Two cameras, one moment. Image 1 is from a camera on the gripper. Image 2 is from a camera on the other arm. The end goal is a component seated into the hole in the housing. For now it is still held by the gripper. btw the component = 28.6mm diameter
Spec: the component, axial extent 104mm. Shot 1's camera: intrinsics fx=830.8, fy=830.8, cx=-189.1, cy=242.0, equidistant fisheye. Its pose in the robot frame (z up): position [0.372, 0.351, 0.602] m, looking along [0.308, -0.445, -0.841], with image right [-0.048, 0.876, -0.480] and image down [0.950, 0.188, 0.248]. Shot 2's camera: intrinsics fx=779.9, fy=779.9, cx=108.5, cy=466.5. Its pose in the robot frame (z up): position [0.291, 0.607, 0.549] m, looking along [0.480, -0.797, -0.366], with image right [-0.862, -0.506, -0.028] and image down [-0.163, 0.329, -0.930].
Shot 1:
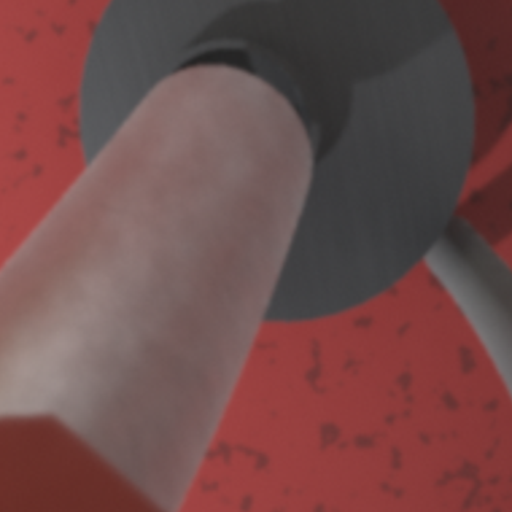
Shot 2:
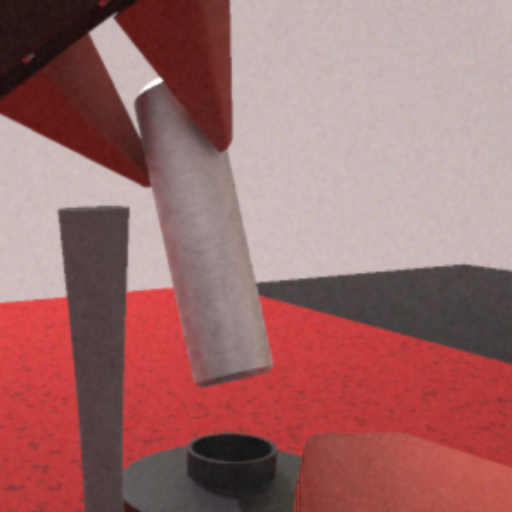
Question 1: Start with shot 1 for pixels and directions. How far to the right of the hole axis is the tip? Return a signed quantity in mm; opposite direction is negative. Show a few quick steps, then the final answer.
Tip at (223, 150), hole at (230, 130)
Gap along the axis ≈ 25.2 mm
Pushed straight in, it lands at (225, 130)
Its miss has a component of 5.5 px to the left
Scale that way ≈ 5.4 px/mm
Offset = 5.5 / 5.4 = 1.0 mm
Final answer: -1.0
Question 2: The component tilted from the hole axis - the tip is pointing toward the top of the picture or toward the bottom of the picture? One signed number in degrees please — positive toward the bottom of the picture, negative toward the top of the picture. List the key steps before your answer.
Tip at (223, 150)
50 mm back along its center line: (104, 353)
If it were straight, that would be at (214, 228)
The difference has a component of 151.4 px toward the bottom of the picture
At about 9.58 px/mm, that's 151.4 / 9.58 = 15.8 mm
Its tail end leans asin(15.8 / 50) = 18° that way, so its tip points toward the top of the picture
Final answer: -18
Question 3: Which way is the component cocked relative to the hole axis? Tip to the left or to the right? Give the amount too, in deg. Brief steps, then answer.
Tip at (223, 150)
50 mm back along its center line: (104, 353)
If it were straight, that would be at (214, 228)
The difference has a component of 94.6 px to the left
At about 9.79 px/mm, that's 94.6 / 9.79 = 9.7 mm
Its tail end leans asin(9.7 / 50) = 11° that way, so its tip points to the right
Final answer: Right, 11°
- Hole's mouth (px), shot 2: (231, 447)
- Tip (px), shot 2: (234, 380)
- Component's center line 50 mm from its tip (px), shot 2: (204, 242)
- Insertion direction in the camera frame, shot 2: [0.03, 0.93, 0.37]
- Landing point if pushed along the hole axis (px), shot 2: (232, 446)
